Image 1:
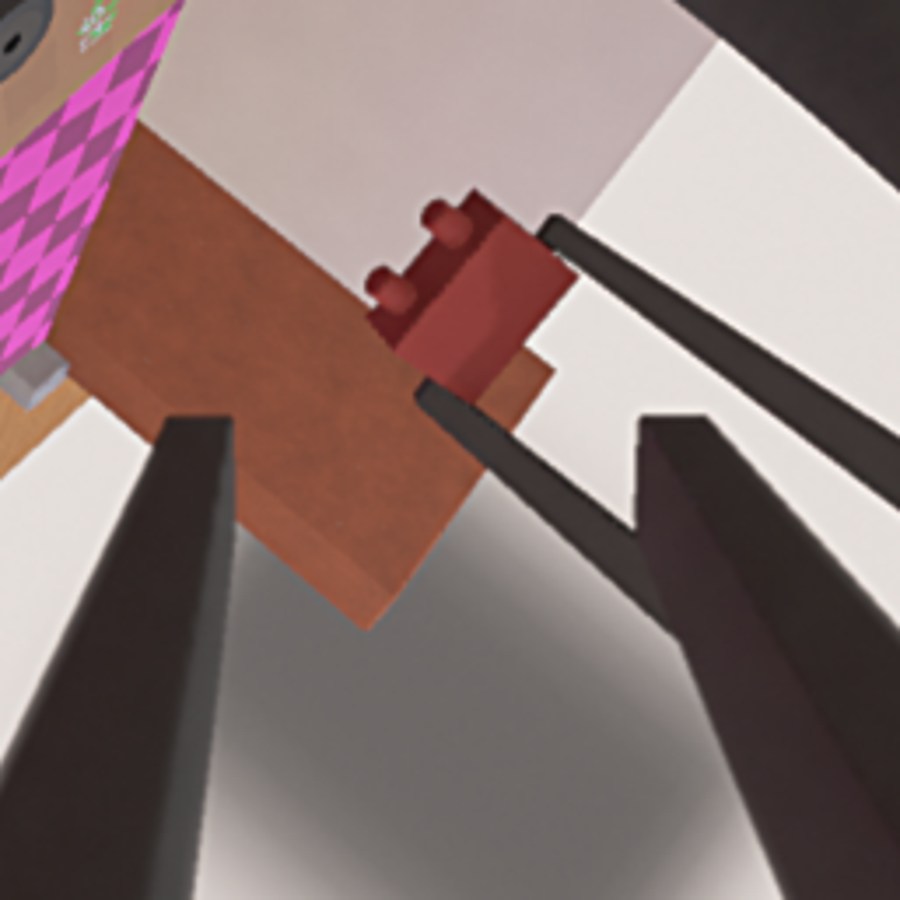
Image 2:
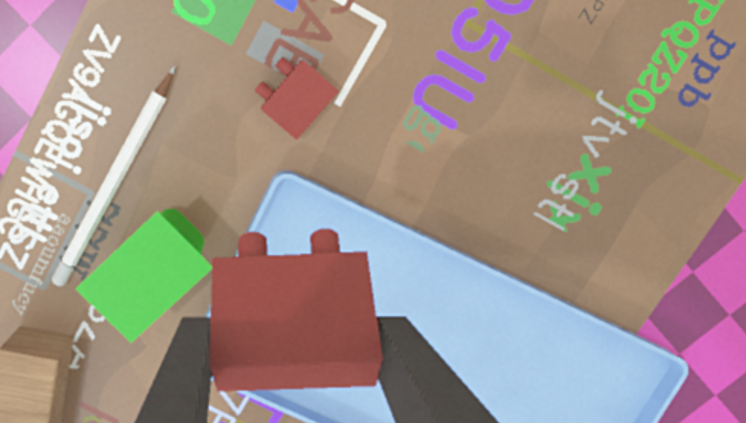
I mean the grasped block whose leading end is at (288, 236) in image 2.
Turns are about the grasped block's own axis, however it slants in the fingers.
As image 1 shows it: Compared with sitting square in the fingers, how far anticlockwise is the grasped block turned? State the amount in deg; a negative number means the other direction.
-4.2
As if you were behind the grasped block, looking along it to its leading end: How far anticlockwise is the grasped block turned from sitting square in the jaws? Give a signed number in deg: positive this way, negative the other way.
4.2
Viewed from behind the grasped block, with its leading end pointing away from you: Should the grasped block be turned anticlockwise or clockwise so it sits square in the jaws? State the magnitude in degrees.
Clockwise, 4.2°
